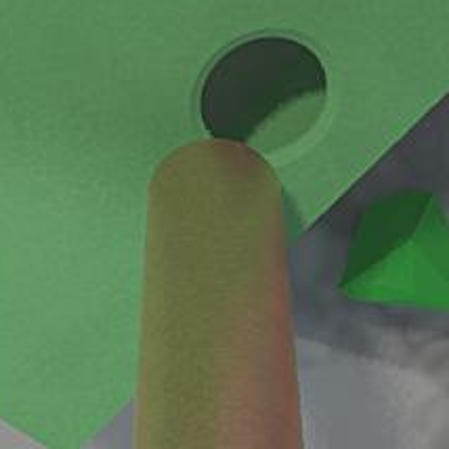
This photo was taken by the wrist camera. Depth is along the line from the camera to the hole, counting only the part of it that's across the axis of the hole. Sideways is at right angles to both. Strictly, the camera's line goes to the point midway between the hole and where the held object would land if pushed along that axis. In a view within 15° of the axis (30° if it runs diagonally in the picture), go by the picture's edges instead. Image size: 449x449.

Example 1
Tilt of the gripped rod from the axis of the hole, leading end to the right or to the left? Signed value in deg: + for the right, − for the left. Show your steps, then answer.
Leading end at (214, 189)
30 mm back along its center line: (216, 332)
If it were straight, that would be at (279, 327)
The difference has a component of 58.0 px to the left
At about 9.47 px/mm, that's 58.0 / 9.47 = 6.1 mm
Its back end leans asin(6.1 / 30) = 12° that way, so its leading end points to the right
=> +12

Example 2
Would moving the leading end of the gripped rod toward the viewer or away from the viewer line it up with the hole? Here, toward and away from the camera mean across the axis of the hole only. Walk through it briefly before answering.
Leading end at (214, 189), hole at (266, 100)
Gap along the axis ≈ 6.0 mm
Pushed straight in, it lands at (203, 165)
Its miss has a component of 28.1 px away from the viewer
Scale that way ≈ 6.85 px/mm
Offset = 28.1 / 6.85 = 4.1 mm
=> Toward

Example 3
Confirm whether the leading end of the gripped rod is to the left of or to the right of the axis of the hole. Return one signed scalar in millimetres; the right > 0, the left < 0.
-10.7
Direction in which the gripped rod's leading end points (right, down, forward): [0.05, -0.51, 0.86]
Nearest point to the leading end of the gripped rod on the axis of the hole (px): (279, 122)
